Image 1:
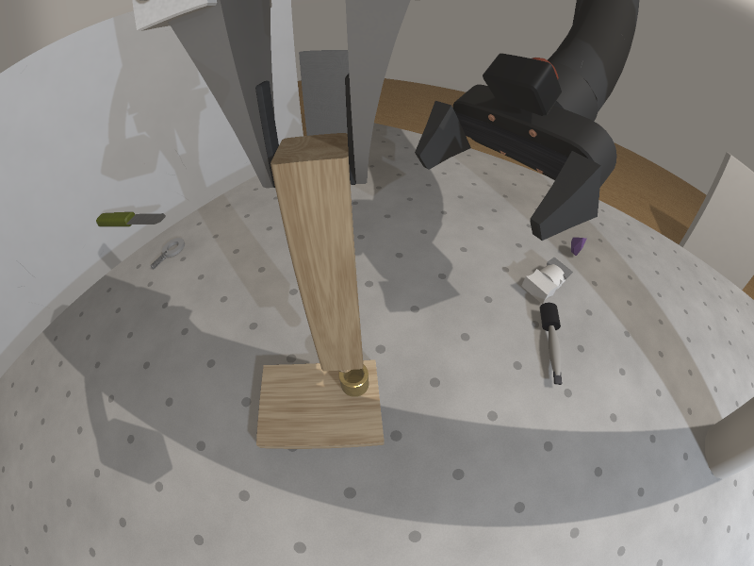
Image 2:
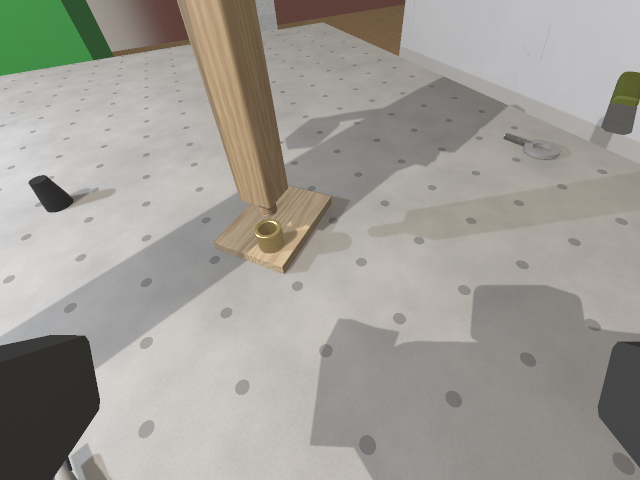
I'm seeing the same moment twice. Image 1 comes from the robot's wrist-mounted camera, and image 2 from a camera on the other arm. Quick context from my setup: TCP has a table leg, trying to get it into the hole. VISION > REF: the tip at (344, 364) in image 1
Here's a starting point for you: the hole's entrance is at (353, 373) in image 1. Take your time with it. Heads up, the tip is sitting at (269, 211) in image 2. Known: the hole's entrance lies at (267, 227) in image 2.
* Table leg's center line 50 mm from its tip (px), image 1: (333, 304)
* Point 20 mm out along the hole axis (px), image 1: (350, 355)
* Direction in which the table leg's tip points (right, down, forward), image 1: [0.00, 0.69, 0.73]
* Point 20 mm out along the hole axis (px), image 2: (260, 201)
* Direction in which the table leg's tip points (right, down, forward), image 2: [0.06, 0.69, 0.73]
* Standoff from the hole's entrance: 10 mm
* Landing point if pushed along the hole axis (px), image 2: (272, 223)
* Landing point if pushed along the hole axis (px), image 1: (345, 373)

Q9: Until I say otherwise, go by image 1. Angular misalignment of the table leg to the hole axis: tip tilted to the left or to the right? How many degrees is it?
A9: 0°

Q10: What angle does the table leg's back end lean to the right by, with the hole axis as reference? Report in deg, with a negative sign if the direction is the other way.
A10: 0

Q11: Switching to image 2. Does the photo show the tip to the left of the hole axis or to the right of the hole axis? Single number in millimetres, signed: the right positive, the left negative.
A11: 3

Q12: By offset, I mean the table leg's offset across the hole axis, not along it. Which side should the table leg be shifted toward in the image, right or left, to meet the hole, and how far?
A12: Left, 3 mm
